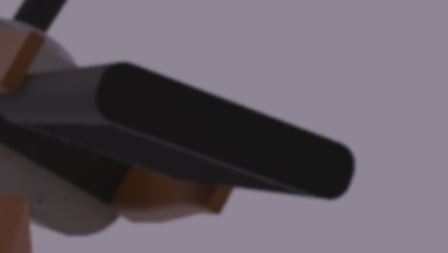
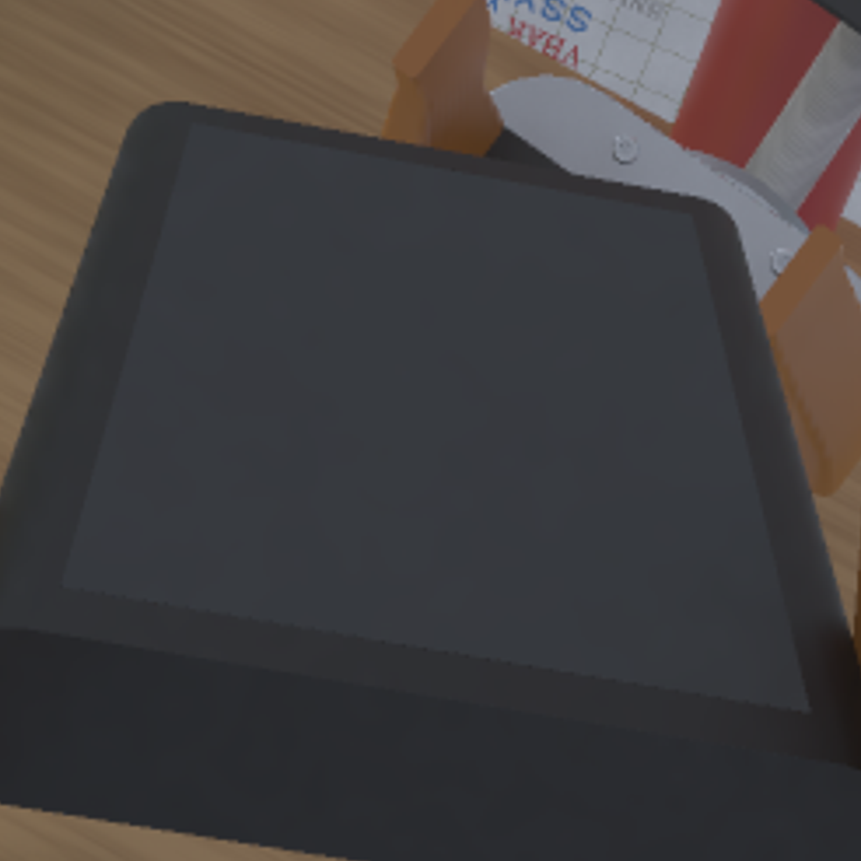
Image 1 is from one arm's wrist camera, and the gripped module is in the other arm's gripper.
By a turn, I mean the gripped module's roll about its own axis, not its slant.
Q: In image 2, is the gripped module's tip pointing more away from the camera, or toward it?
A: away
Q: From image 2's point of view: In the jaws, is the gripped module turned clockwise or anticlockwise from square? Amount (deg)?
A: 11 degrees clockwise
